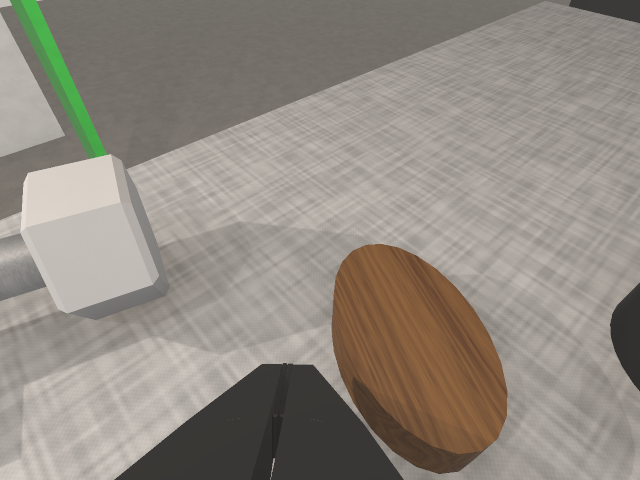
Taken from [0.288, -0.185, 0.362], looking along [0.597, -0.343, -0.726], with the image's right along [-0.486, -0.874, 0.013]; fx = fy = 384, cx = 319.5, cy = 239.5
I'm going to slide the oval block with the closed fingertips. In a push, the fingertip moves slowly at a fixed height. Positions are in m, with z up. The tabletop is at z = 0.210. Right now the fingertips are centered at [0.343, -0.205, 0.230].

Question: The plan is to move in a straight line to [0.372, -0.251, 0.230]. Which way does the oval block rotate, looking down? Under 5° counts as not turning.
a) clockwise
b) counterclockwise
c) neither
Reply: a
